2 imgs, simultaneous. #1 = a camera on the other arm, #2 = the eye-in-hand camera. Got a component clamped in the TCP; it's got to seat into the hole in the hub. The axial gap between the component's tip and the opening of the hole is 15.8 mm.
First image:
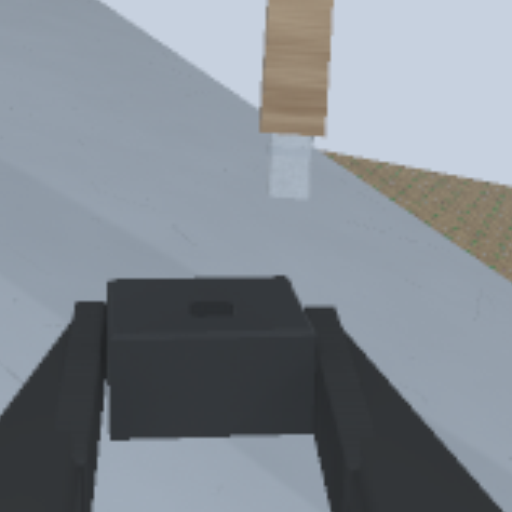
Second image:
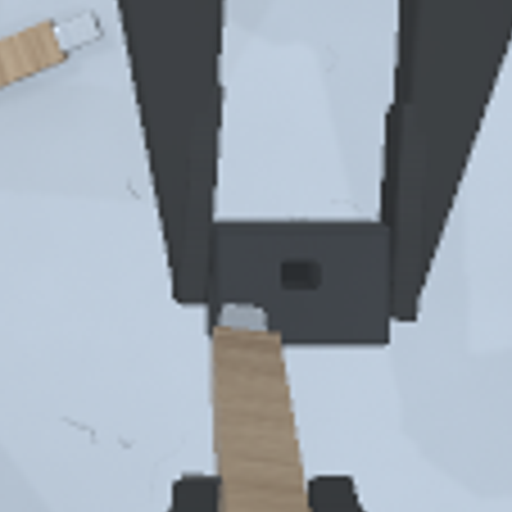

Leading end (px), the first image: (287, 196)
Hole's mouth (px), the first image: (211, 309)
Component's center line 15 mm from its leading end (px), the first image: (293, 97)
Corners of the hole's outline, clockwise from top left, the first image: (187, 302), (231, 301), (236, 316), (190, 317)
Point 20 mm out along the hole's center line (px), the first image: (213, 179)
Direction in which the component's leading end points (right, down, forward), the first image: [-0.07, 1.00, -0.06]
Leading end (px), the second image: (241, 319)
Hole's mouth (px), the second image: (300, 275)
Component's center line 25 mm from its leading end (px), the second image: (249, 394)
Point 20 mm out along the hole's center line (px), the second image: (323, 294)
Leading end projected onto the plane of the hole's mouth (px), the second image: (229, 302)
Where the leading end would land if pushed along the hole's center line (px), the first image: (283, 294)

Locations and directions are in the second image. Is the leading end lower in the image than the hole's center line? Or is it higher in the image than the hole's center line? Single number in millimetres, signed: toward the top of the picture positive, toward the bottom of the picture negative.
-4.3

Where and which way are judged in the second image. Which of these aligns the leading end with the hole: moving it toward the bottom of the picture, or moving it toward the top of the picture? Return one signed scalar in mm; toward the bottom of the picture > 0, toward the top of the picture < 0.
-4.3

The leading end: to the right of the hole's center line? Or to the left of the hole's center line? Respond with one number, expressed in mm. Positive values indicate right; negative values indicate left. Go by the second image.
-11.8

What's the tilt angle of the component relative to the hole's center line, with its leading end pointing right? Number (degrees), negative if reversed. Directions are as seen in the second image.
+5

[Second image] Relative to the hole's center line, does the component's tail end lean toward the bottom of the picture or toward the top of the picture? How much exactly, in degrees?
14° down
